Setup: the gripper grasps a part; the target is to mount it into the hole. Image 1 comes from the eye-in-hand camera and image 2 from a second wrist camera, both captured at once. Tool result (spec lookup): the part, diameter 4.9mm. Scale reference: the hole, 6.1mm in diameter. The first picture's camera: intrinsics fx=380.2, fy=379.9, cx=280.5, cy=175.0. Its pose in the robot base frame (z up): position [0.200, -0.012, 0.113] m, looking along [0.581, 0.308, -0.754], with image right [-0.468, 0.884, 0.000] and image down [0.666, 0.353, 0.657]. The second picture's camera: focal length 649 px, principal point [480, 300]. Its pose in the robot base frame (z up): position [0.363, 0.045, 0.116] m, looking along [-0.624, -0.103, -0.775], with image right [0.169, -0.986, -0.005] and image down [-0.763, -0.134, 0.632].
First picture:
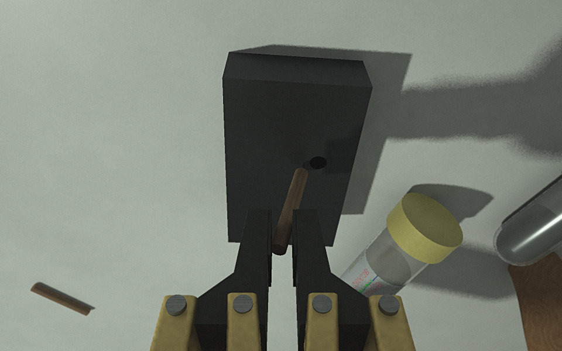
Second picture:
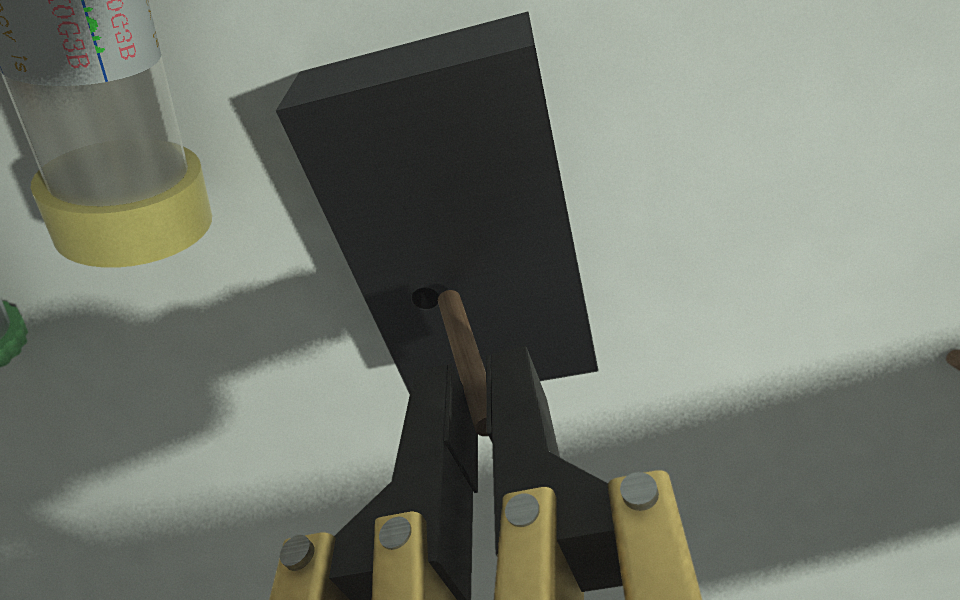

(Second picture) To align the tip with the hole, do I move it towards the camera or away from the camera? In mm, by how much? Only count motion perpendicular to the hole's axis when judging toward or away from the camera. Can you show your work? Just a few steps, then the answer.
The second picture: tip at [449, 299], hole at [425, 299]
The first picture: tip at [301, 173], hole at [318, 163]
Let g be the gap along the axis, d the offset away from the second picture's camera, and s the offset to the right in the second picture
s ≈ 5.1 mm
In the second picture it looks -0.5 mm out along the axis: 0.64 g + 0.77 d - 0.02 s = -0.5
In the first picture it looks 2.9 mm out along the axis: 0.64 g - 0.64 d - 0.42 s = 2.9
Solving: g = 4.0 mm, d = -3.9 mm
Answer: 3.9 mm away
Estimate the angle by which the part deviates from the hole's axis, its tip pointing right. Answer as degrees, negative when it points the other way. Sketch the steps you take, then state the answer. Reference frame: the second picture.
Tip at [449, 299]
30 mm back along its center line: [480, 399]
If it were straight, that would be at [441, 406]
The difference has a component of 37.5 px right
At about 5.64 px/mm, that's 37.5 / 5.64 = 6.6 mm
Its back end leans asin(6.6 / 30) = 13° that way, so its tip points left
Answer: -13
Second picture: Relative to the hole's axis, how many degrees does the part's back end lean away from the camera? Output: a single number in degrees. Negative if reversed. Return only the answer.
-4
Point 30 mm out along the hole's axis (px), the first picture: [325, 224]
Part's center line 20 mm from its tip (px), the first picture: [290, 210]
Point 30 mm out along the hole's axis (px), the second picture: [414, 401]
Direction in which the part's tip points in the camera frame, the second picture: [-0.22, -0.59, 0.78]
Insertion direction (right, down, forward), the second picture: [0.01, -0.63, 0.77]
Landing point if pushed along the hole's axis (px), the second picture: [449, 287]
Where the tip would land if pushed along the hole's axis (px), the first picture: [301, 166]
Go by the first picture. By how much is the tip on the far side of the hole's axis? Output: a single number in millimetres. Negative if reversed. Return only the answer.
0.6
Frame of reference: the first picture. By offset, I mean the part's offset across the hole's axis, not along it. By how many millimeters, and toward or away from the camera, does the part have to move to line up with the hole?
0.6 mm toward the camera.
